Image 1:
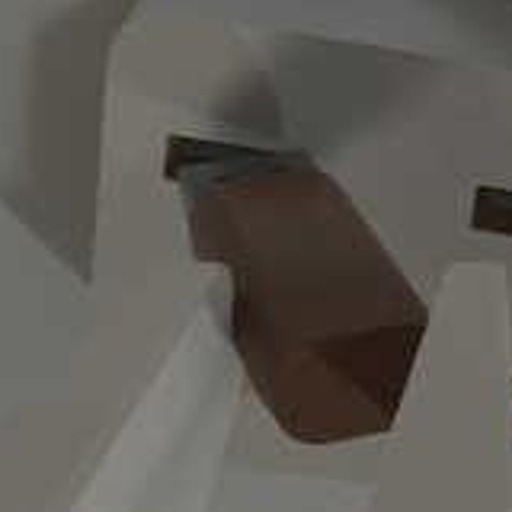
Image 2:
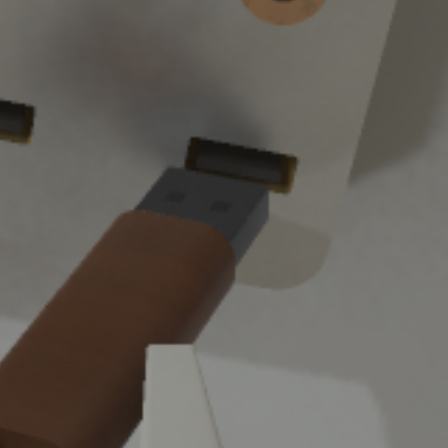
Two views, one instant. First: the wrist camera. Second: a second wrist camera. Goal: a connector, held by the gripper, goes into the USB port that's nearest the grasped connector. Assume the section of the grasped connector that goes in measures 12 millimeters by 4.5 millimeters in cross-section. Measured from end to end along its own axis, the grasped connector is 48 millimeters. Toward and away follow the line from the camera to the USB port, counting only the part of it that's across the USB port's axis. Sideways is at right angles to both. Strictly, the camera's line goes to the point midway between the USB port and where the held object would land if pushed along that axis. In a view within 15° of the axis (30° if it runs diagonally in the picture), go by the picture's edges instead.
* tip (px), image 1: (244, 179)
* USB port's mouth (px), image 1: (229, 167)
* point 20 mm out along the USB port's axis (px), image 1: (186, 265)
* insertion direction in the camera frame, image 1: [-0.03, -0.45, 0.89]
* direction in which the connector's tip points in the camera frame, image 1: [-0.38, -0.33, 0.86]
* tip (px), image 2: (218, 192)
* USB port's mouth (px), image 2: (240, 165)
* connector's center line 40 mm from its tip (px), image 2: (56, 411)
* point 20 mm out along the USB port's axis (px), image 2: (238, 253)
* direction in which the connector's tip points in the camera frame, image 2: [0.38, -0.56, 0.74]
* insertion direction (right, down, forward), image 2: [0.03, -0.51, 0.86]
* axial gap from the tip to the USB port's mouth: 5 mm
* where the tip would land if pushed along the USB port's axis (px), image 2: (219, 172)
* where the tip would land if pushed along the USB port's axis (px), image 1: (253, 158)

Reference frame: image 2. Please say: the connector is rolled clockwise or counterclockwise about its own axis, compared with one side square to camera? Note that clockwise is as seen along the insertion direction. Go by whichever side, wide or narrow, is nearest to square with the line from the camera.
counterclockwise

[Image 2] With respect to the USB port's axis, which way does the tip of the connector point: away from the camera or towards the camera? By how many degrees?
towards, 7°

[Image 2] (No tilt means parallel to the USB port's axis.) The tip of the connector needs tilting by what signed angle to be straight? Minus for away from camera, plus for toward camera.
-7°

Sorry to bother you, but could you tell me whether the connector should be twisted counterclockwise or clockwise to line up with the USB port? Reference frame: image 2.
Clockwise

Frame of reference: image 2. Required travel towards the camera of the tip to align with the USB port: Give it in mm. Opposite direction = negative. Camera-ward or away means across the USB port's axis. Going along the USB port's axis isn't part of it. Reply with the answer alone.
1

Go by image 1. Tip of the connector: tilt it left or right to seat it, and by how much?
Right by 16°
